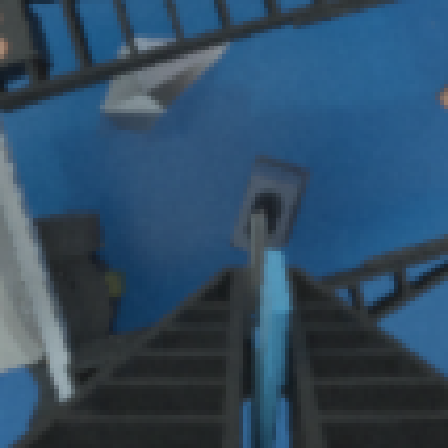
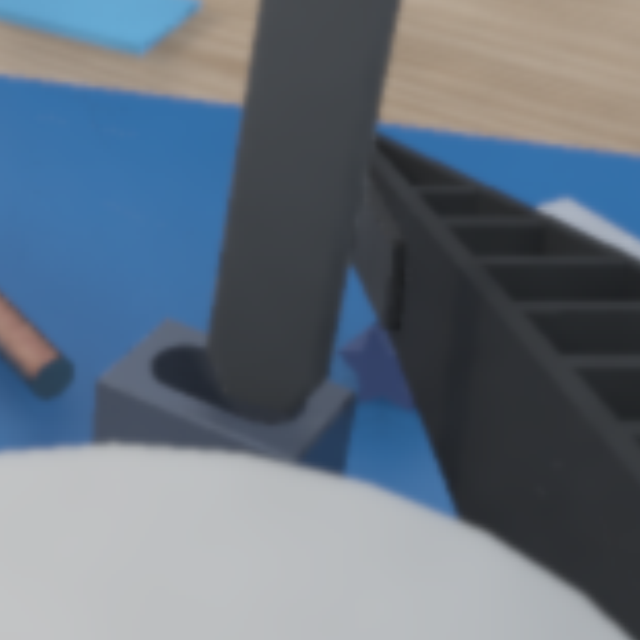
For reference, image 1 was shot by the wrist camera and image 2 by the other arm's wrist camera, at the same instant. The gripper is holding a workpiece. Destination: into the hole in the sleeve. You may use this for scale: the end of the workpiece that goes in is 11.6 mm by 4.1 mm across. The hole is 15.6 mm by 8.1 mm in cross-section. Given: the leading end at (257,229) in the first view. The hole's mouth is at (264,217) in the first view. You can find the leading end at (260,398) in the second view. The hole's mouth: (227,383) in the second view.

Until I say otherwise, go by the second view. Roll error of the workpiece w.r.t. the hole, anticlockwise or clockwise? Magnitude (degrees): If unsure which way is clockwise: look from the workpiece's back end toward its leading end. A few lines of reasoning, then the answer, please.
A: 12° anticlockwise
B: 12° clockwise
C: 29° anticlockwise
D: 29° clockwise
Across its leading end, its midline runs from (224,387) to (296,408)
Matched to the hole, that would run from (226,384) to (293,411)
So it's rolled about 12° anticlockwise
Answer: A

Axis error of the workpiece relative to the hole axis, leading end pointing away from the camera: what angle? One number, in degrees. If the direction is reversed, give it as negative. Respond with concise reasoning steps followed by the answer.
If it were straight, the workpiece would be seen about 54° from end-on
It's seen about 59° from end-on
Its back end leans 59 - 54 = 5° further from the camera, so its leading end points nearer to the camera
Answer: -5

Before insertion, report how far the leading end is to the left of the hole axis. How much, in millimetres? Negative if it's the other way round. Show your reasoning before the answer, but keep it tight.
Leading end at (260,398), hole at (227,383)
Gap along the axis ≈ 0.3 mm
Pushed straight in, it lands at (259,400)
Its miss has a component of 34.3 px to the right
Scale that way ≈ 10.8 px/mm
Offset = 34.3 / 10.8 = 3.2 mm
Answer: -3.2

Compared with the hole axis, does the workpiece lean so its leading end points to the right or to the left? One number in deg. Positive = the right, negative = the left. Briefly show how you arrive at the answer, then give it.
Leading end at (260,398)
30 mm back along its center line: (312,98)
If it were straight, that would be at (297,108)
The difference has a component of 13.3 px to the right
At about 11.99 px/mm, that's 13.3 / 11.99 = 1.1 mm
Its back end leans asin(1.1 / 30) = 2° that way, so its leading end points to the left
Answer: -2
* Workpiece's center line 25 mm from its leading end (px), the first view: (259,247)
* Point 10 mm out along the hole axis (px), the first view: (261,222)
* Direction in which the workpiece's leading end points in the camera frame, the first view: [0.03, -0.23, 0.97]
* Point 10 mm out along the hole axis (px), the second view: (237,294)
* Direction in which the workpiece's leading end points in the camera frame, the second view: [-0.08, 0.91, 0.40]
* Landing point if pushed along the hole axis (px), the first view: (258,229)

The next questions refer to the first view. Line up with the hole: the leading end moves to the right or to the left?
Right

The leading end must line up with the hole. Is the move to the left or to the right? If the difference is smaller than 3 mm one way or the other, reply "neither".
neither

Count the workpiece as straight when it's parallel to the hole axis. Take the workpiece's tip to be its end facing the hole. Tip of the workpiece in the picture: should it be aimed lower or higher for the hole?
lower

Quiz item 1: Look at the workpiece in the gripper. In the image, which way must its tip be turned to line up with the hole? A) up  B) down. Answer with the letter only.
B
